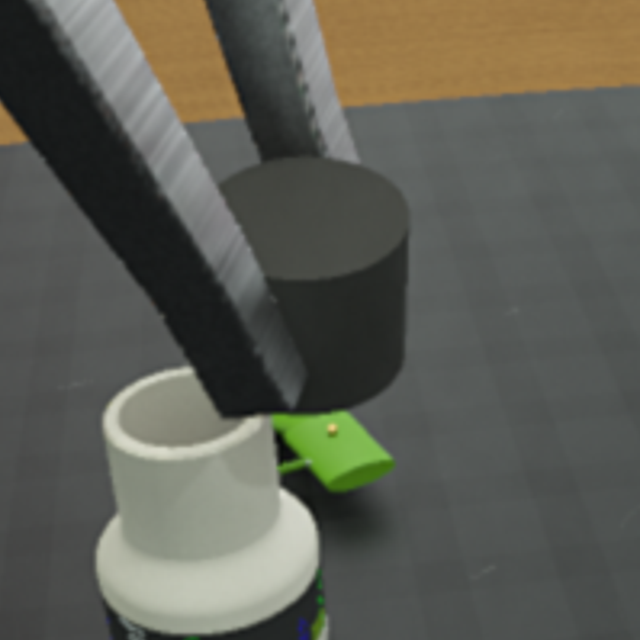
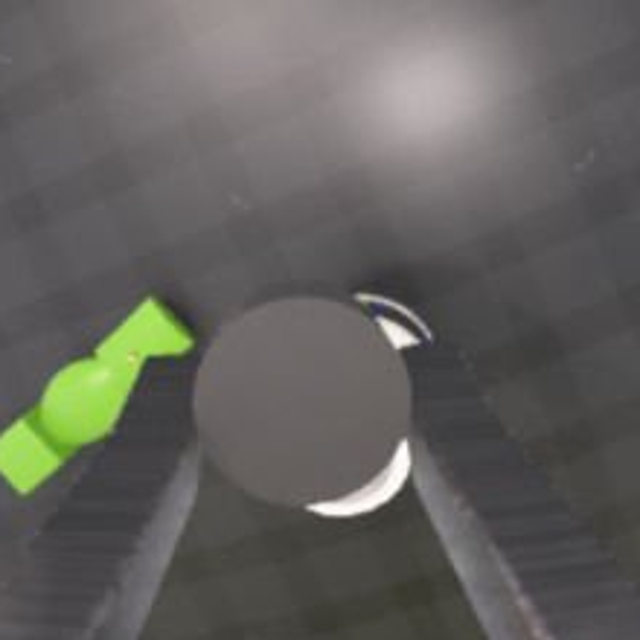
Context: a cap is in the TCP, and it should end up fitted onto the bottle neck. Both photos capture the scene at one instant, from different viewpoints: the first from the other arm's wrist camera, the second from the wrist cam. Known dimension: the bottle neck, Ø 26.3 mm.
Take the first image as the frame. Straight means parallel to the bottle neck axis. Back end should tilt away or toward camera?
away
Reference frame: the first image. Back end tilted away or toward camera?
toward
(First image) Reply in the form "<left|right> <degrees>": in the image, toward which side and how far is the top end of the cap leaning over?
right 2
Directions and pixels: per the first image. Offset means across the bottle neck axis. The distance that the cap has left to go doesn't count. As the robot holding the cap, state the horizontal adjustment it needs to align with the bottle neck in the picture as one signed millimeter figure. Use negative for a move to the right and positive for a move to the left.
+19.5 mm
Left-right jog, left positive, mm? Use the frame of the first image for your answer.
19.5 mm
